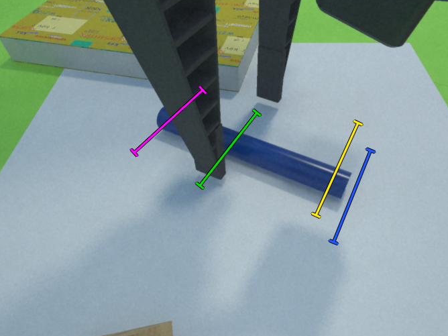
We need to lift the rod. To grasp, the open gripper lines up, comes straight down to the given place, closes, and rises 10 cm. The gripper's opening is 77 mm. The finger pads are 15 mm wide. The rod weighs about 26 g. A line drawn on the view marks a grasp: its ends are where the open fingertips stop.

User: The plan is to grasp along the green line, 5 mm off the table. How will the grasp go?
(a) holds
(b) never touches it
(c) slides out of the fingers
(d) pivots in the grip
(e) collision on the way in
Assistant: a
